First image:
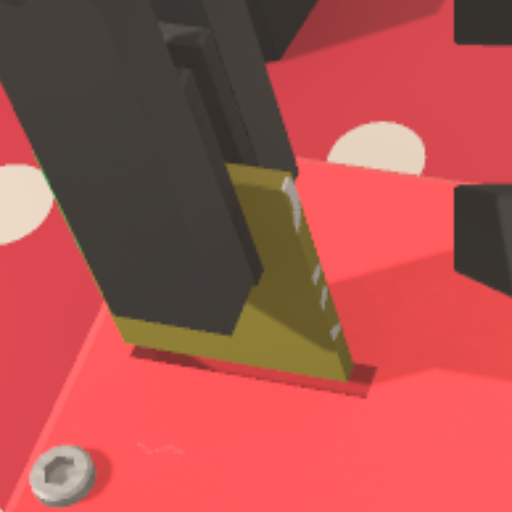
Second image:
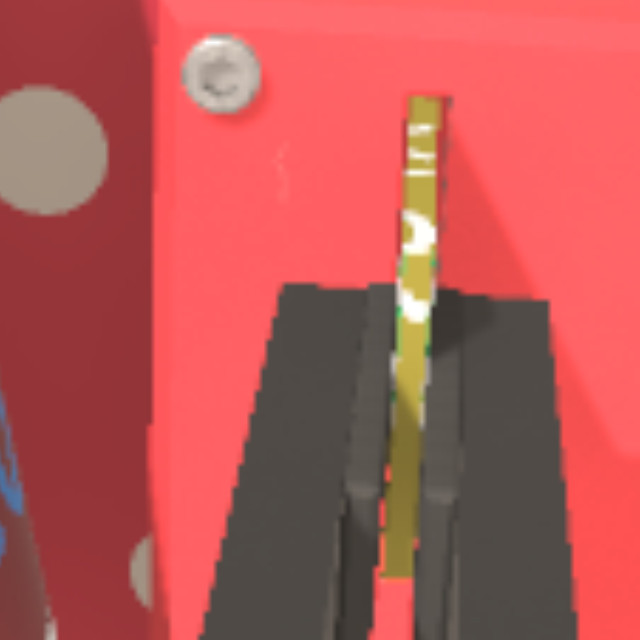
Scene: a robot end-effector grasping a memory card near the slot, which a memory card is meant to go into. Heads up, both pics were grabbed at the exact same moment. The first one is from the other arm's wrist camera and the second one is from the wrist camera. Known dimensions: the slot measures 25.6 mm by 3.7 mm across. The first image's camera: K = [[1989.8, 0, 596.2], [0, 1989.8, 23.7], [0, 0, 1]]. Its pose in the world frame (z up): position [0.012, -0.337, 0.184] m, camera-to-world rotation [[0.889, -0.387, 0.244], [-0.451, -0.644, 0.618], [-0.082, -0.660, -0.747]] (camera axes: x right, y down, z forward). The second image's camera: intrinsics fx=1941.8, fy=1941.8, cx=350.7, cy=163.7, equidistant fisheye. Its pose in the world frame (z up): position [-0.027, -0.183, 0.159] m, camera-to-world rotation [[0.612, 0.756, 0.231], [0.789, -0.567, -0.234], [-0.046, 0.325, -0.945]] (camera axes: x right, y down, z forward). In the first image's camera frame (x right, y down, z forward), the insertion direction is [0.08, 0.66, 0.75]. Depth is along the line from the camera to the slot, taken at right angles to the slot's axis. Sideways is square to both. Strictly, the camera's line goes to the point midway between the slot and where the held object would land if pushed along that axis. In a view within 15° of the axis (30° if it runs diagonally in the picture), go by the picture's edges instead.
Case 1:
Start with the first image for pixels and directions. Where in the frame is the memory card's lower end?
(238, 354)
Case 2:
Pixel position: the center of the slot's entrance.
(252, 361)
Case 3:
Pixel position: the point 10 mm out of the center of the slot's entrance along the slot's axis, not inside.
(230, 307)
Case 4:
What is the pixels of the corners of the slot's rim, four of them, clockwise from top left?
(142, 326), (377, 367), (366, 398), (129, 357)
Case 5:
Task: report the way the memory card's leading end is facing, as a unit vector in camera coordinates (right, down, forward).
[0.08, 0.66, 0.75]
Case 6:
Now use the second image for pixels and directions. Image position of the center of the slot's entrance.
(418, 246)
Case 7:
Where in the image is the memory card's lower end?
(414, 241)
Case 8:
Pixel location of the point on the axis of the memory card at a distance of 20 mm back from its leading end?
(410, 345)
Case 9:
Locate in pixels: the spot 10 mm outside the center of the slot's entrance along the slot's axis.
(417, 294)
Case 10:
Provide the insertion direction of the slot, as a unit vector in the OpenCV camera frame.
[0.05, -0.33, 0.94]
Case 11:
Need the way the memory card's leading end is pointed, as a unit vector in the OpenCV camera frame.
[0.05, -0.33, 0.94]
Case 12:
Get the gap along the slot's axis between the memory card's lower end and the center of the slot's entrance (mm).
1.6
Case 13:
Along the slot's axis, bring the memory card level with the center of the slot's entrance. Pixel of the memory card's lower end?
(415, 234)
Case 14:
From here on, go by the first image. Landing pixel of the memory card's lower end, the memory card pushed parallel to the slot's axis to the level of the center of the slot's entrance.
(241, 363)
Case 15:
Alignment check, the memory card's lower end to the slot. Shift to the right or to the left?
Right
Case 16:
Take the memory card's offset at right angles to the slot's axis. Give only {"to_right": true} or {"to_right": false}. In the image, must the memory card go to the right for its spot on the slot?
{"to_right": true}
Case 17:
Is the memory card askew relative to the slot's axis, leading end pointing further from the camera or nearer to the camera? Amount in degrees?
0.0°
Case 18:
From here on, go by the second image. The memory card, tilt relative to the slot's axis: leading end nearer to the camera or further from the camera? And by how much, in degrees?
0.0°
